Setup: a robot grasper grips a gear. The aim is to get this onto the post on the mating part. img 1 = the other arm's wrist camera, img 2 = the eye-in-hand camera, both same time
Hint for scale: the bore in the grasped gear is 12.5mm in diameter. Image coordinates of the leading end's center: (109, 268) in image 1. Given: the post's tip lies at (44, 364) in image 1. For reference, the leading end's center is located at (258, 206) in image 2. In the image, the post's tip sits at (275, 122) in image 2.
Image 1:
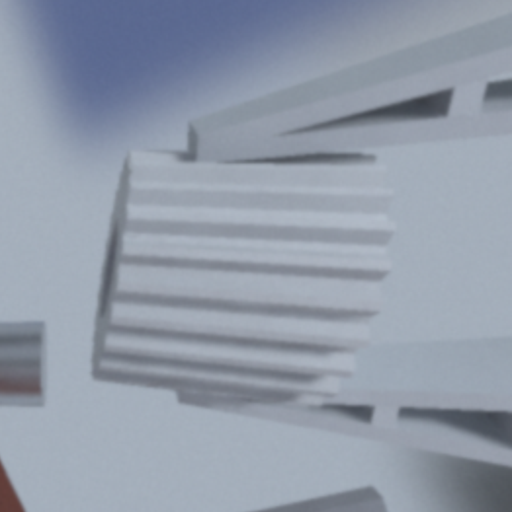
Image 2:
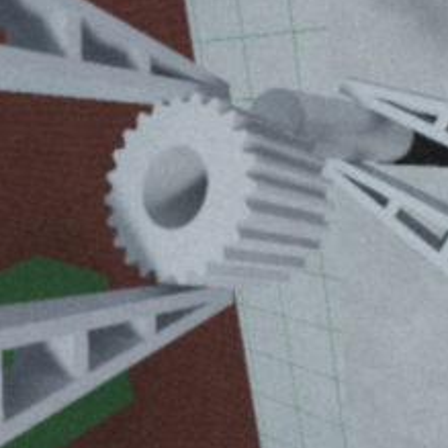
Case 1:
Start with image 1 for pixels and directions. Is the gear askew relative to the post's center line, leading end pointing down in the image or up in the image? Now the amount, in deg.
8° up

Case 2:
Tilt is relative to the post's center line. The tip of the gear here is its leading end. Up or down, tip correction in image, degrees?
Down 8°

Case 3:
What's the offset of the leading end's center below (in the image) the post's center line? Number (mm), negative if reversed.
-12.4

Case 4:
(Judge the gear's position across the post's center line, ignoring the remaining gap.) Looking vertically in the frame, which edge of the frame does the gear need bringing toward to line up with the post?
The bottom edge

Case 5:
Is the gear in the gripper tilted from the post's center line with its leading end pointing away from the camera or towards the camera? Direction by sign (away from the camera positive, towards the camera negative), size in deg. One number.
-4

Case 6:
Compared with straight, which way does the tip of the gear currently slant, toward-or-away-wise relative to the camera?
Toward the camera

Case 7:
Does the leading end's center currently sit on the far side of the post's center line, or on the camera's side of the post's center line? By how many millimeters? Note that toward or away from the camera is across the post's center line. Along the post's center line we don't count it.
8.2 mm to the camera's side

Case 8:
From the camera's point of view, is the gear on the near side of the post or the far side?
The near side.
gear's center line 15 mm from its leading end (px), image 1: (251, 278)
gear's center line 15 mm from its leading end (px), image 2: (204, 194)
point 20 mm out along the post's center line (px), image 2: (207, 113)
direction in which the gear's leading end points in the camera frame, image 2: [0.67, 0.11, 0.74]
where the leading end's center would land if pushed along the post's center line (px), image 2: (283, 205)
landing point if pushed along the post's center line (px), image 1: (39, 272)

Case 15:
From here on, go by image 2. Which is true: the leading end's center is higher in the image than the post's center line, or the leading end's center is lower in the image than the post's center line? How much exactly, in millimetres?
14.6 mm lower
